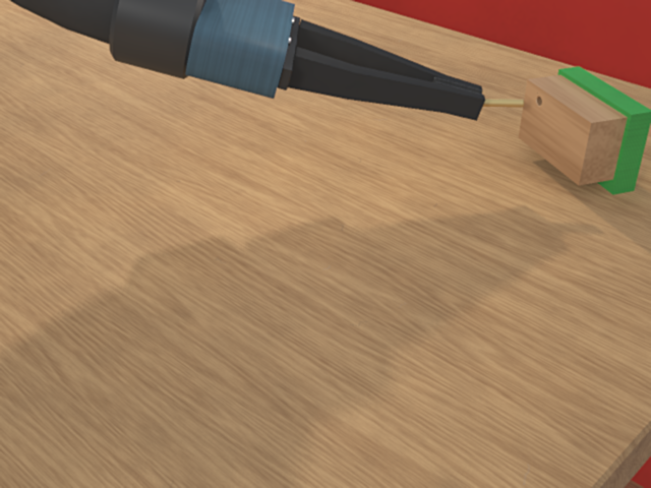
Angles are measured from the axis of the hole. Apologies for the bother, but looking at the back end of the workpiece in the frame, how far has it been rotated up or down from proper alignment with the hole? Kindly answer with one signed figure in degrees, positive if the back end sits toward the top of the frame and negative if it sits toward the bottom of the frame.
+9°
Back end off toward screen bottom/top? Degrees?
Toward screen top, 9°
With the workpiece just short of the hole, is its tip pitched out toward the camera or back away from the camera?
Out toward the camera
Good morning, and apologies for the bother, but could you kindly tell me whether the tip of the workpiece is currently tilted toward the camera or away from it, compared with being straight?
Toward
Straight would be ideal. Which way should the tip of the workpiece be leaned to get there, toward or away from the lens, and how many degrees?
Away from the lens, 20°
